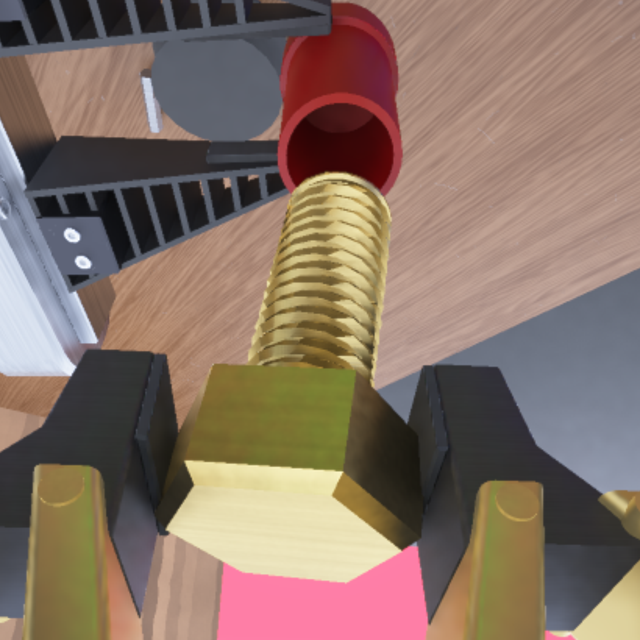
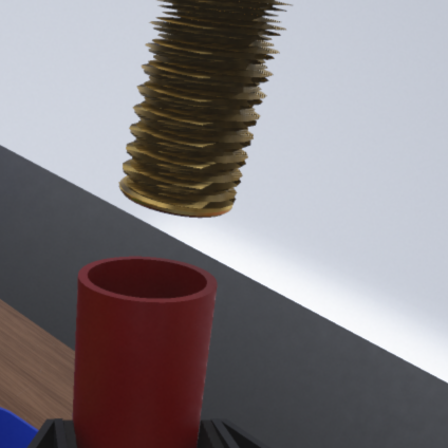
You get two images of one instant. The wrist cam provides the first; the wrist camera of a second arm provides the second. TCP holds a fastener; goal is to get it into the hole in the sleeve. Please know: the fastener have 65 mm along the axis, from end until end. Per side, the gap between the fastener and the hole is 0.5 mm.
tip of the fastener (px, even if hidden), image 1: [339, 216]
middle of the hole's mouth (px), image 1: [339, 159]
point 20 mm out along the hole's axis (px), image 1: [340, 215]
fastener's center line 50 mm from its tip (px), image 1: [297, 443]
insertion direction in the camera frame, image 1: [0.02, -0.77, 0.63]
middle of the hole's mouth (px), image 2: [146, 277]
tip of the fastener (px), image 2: [174, 197]
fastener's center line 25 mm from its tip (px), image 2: [212, 40]
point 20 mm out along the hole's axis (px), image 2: [155, 164]
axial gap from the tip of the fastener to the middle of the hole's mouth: 14.5 mm
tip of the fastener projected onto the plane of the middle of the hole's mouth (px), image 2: [166, 277]
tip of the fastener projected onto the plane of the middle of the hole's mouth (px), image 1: [339, 177]
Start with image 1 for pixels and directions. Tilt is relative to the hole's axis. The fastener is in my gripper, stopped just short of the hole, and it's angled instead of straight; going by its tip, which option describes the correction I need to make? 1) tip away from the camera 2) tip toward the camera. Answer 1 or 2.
1
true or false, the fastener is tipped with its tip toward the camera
true
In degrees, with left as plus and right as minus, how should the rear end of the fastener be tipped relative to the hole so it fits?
-7.1°
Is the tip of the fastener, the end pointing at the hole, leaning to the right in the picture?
Yes
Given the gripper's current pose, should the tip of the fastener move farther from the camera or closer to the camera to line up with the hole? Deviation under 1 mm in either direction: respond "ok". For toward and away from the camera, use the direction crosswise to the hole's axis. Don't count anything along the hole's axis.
closer
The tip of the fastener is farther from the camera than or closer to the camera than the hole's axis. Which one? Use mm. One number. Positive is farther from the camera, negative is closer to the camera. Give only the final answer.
3.6
